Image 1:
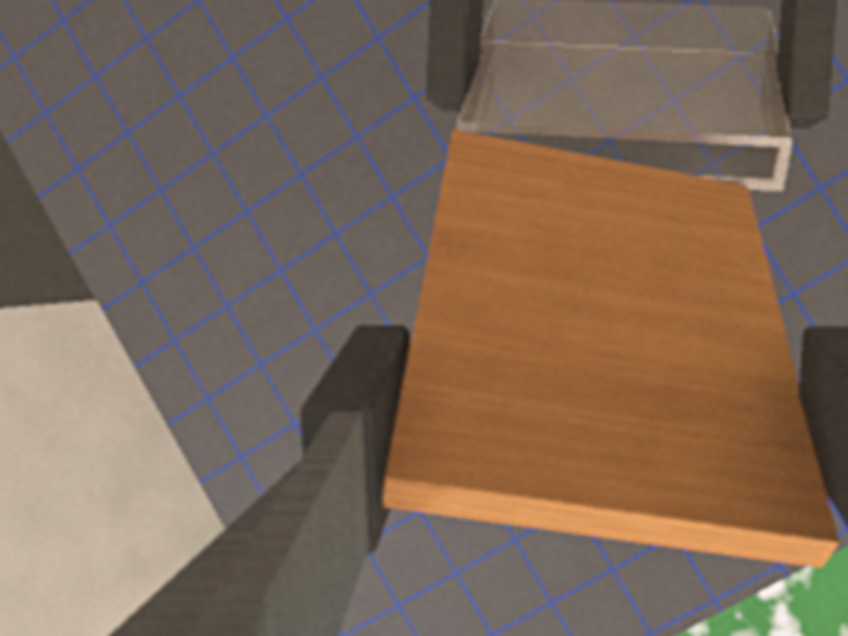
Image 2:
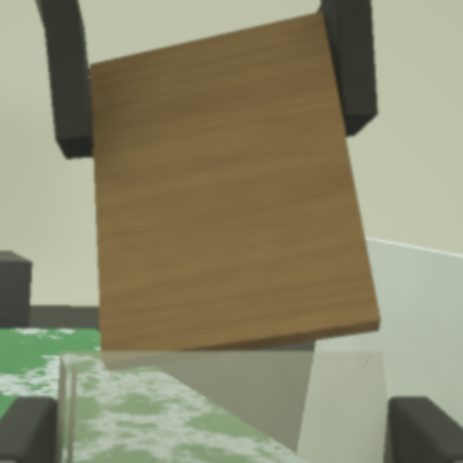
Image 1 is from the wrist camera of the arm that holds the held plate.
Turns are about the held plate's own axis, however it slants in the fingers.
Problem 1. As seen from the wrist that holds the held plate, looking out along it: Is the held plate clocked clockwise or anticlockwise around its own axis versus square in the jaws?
Clockwise

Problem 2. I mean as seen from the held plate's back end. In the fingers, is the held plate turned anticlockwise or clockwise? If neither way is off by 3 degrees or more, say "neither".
Clockwise

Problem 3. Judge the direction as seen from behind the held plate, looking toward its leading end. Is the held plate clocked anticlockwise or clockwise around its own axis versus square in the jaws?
Clockwise
